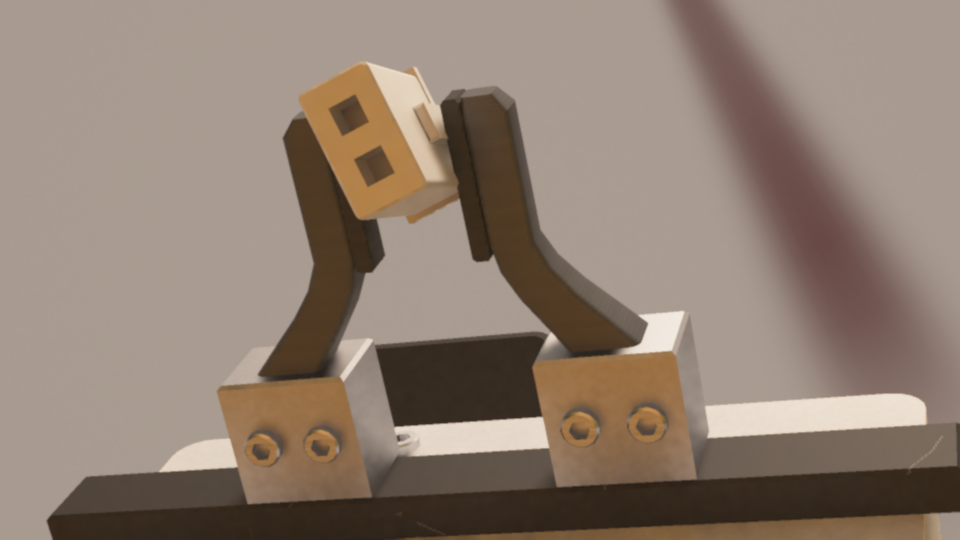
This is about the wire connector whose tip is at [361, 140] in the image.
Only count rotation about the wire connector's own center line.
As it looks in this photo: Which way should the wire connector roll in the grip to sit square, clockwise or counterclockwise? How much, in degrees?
21° clockwise
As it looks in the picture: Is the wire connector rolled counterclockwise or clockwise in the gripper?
Counterclockwise
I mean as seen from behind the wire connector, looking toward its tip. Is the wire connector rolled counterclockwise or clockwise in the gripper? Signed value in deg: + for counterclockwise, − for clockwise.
-21
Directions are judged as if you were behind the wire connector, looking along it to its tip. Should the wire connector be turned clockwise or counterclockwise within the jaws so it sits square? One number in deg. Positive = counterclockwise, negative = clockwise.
21
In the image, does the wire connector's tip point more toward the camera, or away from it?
Toward
